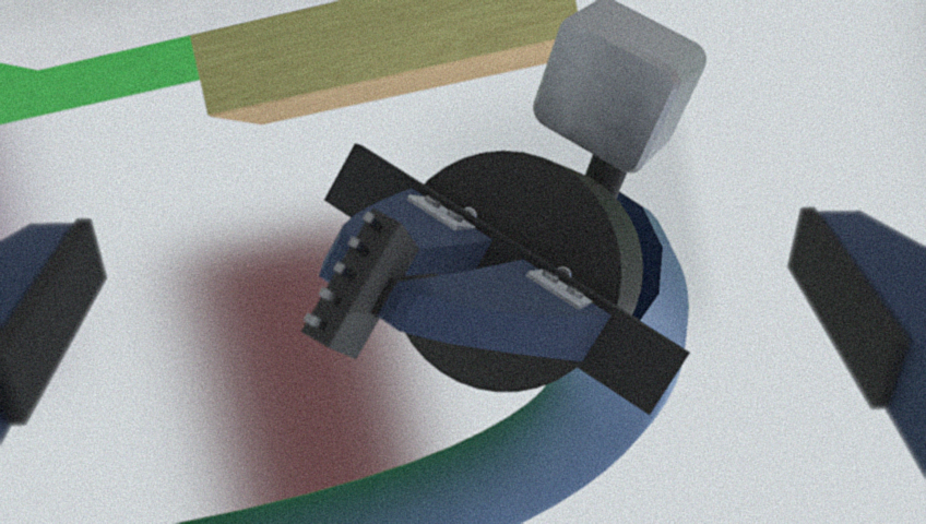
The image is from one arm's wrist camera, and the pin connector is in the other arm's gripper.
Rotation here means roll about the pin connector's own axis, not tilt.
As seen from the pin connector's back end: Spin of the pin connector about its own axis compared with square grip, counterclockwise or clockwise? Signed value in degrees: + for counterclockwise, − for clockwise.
-5.2
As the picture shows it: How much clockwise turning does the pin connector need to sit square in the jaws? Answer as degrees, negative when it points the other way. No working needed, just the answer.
5.2
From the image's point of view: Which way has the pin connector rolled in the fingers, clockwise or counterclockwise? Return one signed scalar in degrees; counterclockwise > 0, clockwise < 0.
5.2
